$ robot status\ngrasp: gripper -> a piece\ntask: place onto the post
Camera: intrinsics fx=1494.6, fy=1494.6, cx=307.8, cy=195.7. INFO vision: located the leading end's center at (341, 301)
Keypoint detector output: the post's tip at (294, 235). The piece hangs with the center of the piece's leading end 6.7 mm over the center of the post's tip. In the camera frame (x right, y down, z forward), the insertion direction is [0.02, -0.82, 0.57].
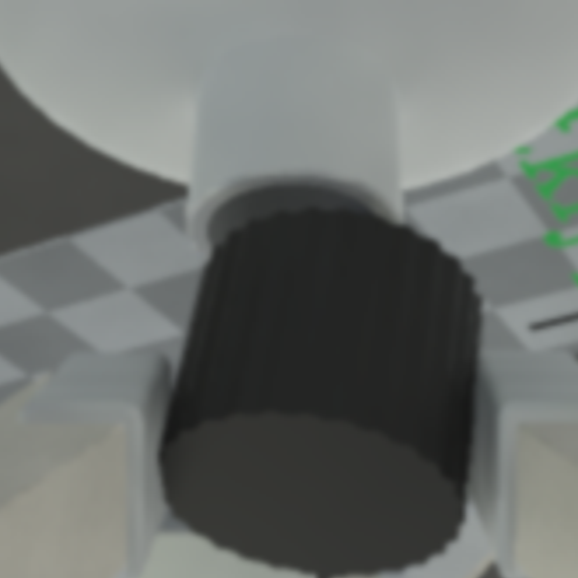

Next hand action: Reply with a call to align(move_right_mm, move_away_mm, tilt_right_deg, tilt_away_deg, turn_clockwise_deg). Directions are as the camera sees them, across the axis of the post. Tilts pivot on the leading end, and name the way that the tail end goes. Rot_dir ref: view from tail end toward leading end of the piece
align(-4.2, -0.2, 8, 6, 0)
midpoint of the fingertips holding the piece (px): (320, 426)
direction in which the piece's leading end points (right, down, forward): [0.15, -0.74, 0.65]
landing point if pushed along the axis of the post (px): (341, 237)
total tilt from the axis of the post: 10°
